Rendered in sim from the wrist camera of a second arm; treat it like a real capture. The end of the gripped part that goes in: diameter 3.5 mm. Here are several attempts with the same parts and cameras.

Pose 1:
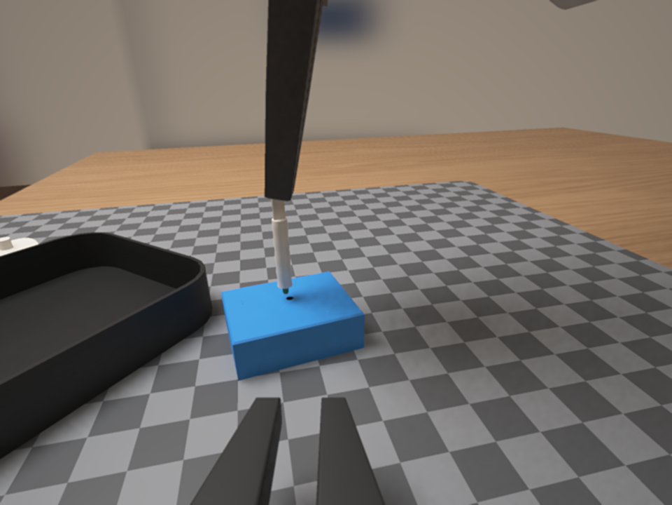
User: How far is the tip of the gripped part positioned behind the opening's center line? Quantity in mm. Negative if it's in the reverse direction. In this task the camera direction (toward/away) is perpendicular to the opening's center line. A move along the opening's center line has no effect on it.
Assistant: -0.2

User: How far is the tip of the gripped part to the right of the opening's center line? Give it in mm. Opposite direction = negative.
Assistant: -1.9

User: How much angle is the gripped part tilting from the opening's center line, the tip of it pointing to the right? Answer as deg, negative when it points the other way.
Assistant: 0
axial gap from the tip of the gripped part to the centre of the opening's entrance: 3.6 mm

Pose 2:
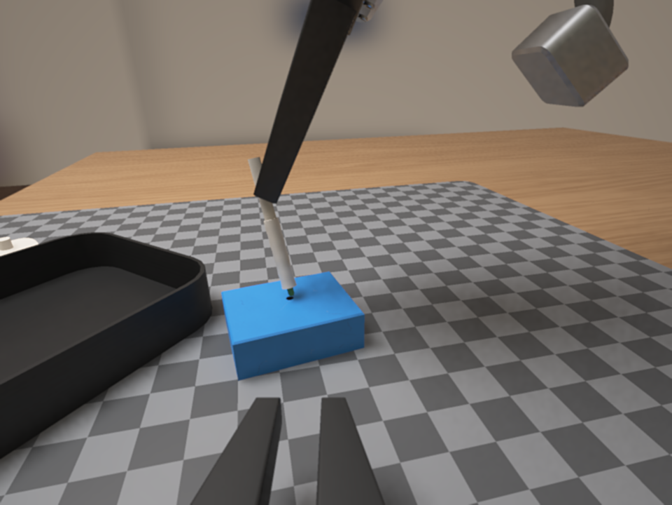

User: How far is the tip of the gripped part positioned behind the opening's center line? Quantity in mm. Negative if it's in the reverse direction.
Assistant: -1.1

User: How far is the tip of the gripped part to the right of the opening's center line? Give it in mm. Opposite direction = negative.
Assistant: 1.2

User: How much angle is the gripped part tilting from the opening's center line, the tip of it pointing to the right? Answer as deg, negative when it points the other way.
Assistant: 11
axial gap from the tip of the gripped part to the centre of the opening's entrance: 2.4 mm

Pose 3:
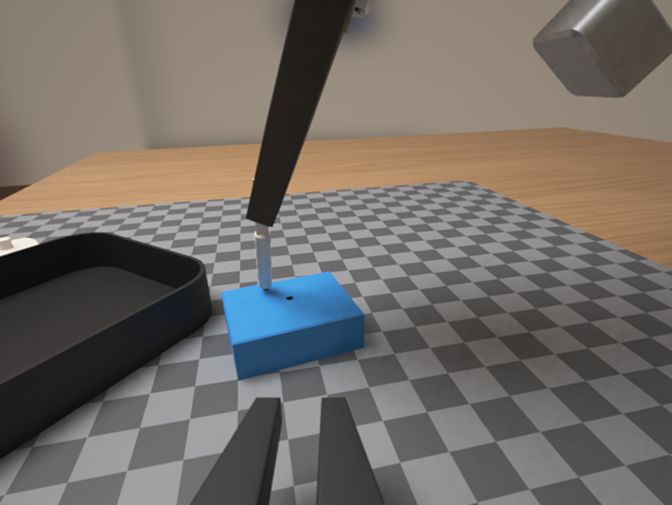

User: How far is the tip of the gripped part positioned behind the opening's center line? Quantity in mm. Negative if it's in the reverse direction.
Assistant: 12.4

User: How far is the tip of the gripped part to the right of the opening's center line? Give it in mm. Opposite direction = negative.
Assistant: -13.2

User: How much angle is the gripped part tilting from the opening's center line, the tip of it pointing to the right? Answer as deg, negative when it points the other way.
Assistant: -3
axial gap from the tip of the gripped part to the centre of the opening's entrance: 0.6 mm

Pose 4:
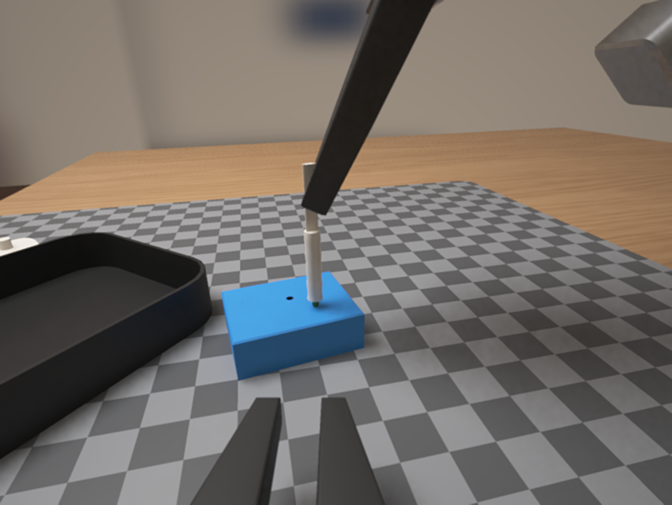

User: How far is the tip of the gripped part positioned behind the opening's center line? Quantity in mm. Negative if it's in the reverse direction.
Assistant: -10.7

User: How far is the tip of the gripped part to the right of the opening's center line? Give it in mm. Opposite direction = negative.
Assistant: 13.8

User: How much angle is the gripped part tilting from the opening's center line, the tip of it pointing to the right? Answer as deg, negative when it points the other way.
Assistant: 0
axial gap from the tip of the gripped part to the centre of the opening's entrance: 0.2 mm

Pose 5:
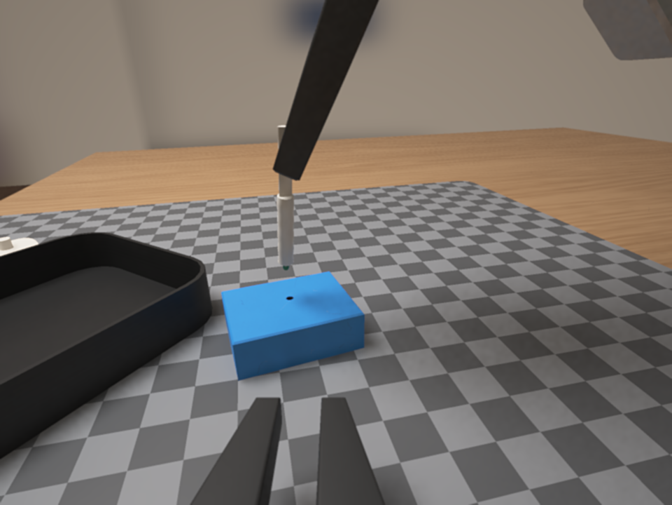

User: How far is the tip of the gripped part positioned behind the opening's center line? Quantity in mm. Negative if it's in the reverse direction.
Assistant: -1.0

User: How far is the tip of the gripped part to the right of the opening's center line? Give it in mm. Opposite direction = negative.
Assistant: -0.8

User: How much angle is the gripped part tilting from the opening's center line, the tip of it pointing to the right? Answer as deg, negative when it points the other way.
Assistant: -3
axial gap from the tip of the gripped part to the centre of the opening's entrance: 18.7 mm
